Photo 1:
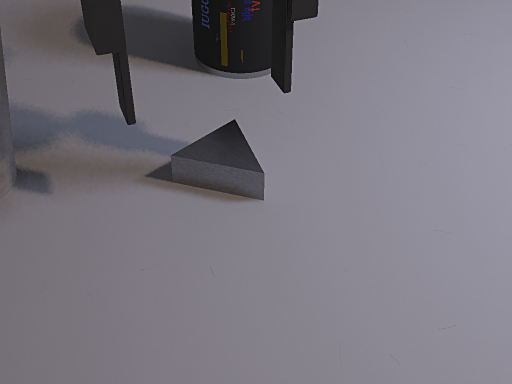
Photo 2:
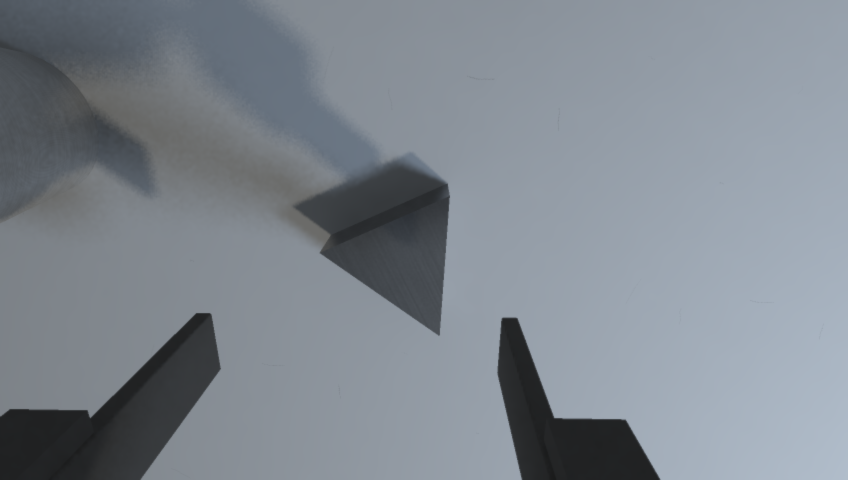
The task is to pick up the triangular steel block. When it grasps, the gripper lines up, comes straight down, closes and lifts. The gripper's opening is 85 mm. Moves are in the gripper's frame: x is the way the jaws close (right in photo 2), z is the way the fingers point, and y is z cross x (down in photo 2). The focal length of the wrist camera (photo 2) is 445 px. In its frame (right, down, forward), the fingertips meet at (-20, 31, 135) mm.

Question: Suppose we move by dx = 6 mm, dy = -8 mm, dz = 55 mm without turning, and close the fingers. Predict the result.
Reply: It's held firmly, and lifts cleanly.
